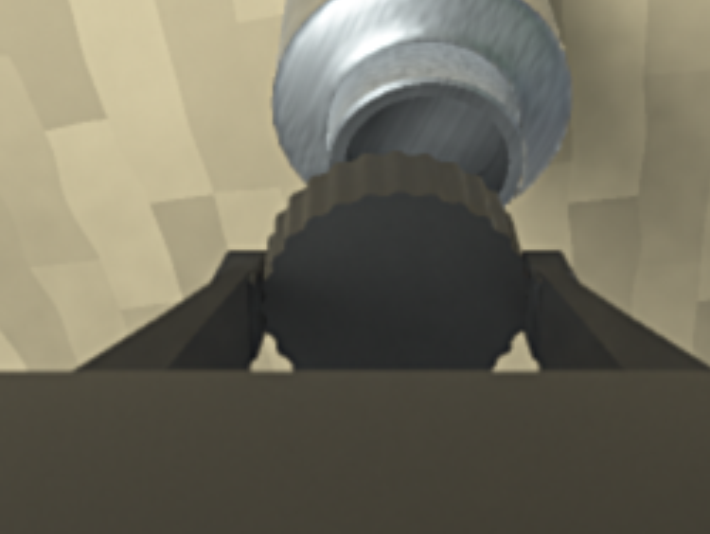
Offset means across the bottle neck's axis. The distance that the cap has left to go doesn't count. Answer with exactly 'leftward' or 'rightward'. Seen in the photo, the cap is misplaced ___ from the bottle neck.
leftward
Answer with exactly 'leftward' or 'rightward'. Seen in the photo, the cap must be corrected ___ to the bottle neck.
rightward
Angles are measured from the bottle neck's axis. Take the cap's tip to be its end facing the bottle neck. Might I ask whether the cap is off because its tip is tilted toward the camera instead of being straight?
No
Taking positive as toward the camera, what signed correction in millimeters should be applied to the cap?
+3.9 mm
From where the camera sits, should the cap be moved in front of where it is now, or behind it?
in front
